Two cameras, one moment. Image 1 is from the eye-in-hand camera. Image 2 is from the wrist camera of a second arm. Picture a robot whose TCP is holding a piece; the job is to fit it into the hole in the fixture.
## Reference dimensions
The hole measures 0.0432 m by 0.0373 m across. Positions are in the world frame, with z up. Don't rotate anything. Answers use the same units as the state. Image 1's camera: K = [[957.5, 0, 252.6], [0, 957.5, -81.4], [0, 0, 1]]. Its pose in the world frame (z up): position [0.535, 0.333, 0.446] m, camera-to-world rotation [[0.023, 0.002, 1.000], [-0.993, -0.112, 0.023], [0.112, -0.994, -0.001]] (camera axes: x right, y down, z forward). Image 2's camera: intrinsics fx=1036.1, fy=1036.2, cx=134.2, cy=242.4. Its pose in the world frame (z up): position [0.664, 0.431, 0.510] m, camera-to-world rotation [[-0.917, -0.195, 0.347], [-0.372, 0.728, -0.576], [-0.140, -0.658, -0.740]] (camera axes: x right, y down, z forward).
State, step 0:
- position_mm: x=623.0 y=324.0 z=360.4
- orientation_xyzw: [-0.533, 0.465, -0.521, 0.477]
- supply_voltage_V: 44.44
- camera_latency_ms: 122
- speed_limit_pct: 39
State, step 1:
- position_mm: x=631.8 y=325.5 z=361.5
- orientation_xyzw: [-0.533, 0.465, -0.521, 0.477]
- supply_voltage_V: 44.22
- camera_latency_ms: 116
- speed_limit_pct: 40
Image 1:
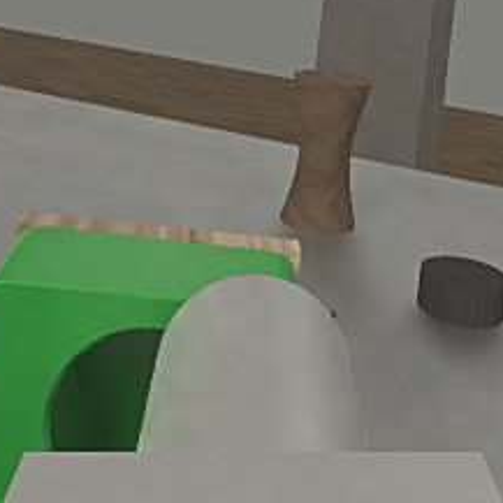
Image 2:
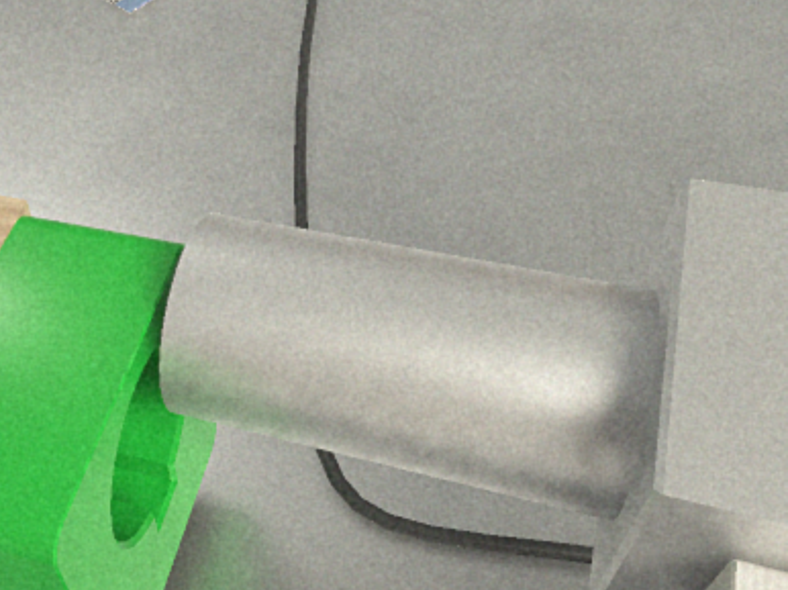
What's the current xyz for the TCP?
x=631.8 y=325.5 z=361.5

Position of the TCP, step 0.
x=623.0 y=324.0 z=360.4

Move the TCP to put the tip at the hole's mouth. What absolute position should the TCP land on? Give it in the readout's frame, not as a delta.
x=634.7 y=345.1 z=346.6
